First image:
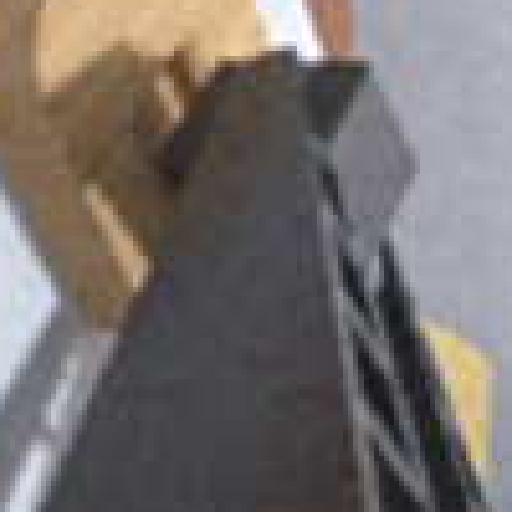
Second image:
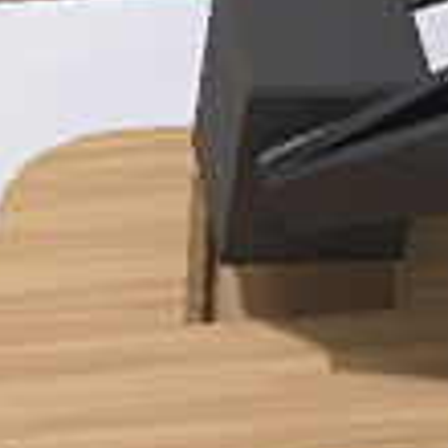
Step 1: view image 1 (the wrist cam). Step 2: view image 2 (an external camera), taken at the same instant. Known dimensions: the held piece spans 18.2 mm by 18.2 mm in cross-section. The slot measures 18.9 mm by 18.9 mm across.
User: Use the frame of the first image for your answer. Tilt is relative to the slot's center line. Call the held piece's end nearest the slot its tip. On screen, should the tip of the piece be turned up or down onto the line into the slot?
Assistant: down
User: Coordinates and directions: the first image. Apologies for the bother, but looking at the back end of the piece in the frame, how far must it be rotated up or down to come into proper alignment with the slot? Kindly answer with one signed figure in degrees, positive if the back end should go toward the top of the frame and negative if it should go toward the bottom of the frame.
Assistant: +7°
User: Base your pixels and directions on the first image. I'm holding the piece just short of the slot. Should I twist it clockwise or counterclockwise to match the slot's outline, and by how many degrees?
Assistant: Clockwise, 11 degrees.
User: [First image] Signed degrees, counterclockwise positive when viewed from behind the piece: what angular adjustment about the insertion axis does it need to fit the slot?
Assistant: -11
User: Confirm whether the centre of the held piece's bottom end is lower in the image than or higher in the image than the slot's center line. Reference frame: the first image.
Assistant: Lower
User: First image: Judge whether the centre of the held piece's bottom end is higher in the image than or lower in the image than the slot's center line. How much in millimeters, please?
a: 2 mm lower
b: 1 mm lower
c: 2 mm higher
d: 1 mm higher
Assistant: a
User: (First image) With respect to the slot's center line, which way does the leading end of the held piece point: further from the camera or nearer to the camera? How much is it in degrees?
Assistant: Further, 11 deg
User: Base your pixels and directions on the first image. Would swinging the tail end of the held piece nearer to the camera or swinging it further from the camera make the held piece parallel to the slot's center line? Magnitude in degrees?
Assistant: Further, 11 deg
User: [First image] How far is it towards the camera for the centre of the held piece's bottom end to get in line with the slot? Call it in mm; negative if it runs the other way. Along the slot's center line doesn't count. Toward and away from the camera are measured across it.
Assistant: +1
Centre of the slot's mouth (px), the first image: (190, 143)
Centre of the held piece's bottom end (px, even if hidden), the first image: (214, 158)
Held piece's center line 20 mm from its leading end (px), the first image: (346, 169)
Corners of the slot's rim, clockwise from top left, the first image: (191, 42), (238, 157), (190, 248), (134, 127)
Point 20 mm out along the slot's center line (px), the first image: (335, 130)
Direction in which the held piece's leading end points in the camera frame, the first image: [-0.80, -0.02, 0.60]
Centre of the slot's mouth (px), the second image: (298, 239)
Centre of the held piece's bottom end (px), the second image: (295, 204)
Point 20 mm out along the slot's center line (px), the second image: (275, 87)
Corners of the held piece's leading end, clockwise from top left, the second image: (198, 149), (362, 145), (394, 260), (225, 266)
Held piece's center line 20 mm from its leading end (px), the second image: (322, 52)
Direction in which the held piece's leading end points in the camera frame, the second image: [-0.23, 0.72, 0.66]
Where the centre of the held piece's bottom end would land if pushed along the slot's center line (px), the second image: (298, 222)
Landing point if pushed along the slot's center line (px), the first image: (197, 159)
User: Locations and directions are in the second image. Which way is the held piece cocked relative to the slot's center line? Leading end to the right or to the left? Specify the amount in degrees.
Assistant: Left, 13 deg
